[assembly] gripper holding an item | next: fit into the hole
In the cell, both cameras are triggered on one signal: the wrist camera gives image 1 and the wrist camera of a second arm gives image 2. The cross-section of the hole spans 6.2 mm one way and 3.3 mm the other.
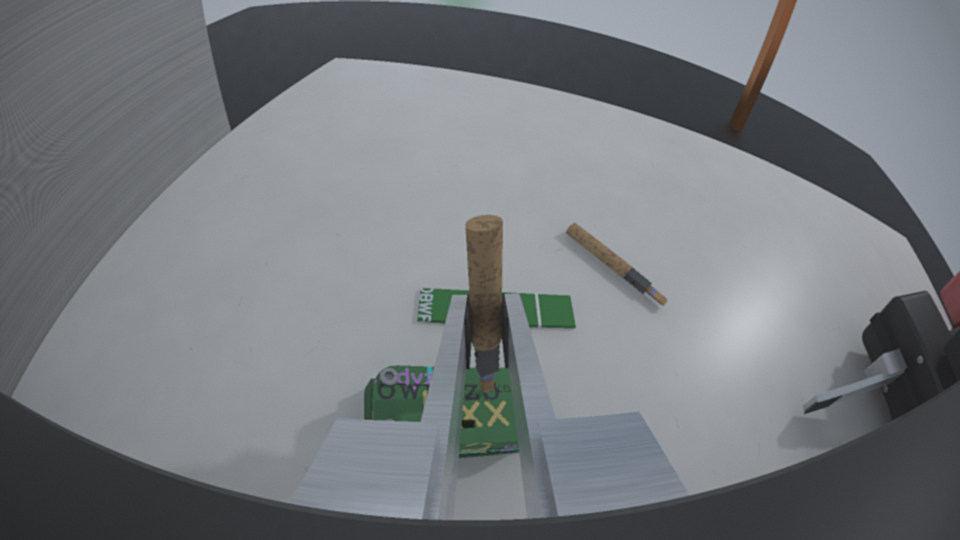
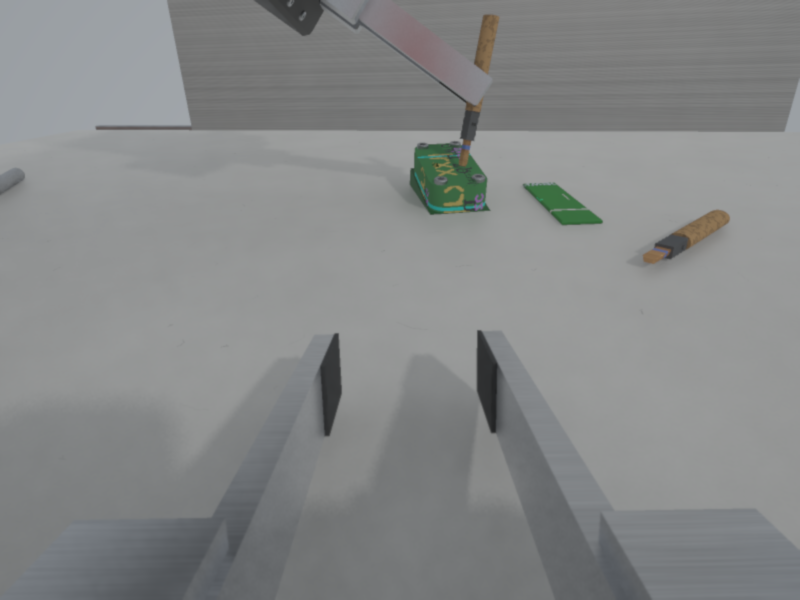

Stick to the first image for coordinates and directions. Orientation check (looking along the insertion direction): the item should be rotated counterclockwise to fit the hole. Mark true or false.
False
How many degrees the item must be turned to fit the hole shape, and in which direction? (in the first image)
13.8° clockwise
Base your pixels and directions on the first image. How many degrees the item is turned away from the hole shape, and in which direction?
13.8° counterclockwise
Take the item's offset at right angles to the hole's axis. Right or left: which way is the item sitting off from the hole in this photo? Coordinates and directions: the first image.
right
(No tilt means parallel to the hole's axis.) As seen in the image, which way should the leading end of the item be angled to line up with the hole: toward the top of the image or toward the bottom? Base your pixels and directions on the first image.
top
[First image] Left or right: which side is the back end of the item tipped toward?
Left
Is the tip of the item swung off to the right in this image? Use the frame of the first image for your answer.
Yes.
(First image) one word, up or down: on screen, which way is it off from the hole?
up
